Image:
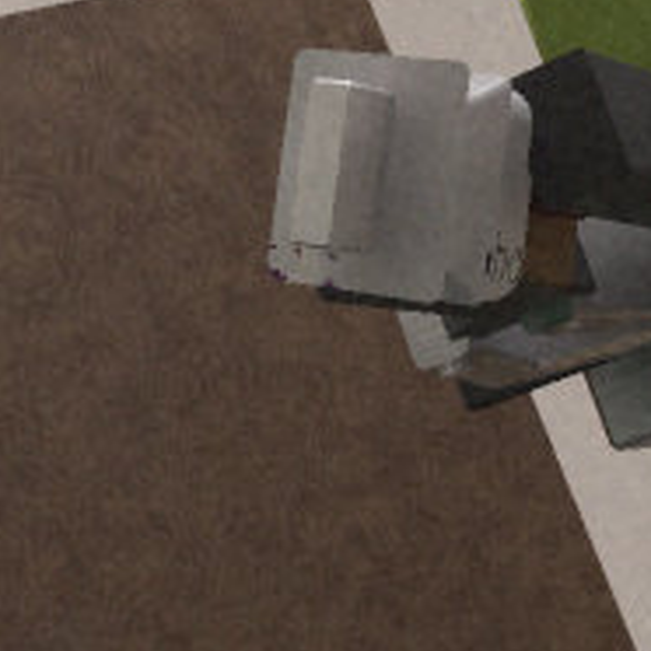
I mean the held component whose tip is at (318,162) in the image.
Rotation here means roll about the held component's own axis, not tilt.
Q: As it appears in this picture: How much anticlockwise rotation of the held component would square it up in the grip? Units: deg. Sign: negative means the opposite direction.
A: 29

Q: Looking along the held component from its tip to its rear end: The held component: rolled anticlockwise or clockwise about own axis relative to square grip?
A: clockwise

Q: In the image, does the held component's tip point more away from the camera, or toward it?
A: toward

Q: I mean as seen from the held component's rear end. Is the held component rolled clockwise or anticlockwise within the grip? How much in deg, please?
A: anticlockwise, 29 deg
